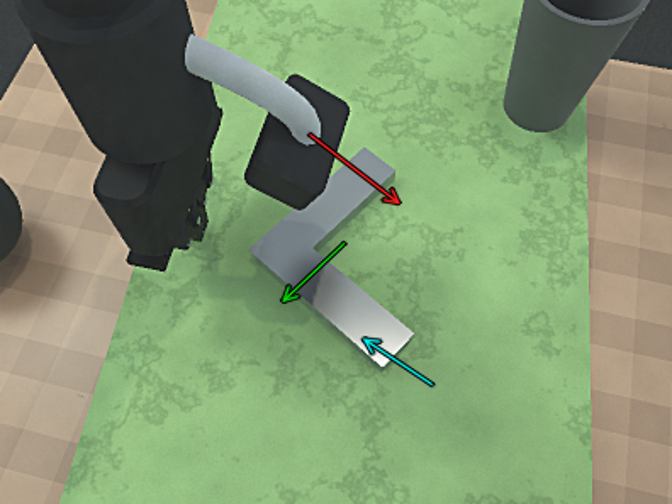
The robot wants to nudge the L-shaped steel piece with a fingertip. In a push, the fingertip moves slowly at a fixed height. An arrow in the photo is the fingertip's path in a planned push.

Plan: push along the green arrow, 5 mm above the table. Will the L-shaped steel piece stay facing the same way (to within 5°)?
Yes.
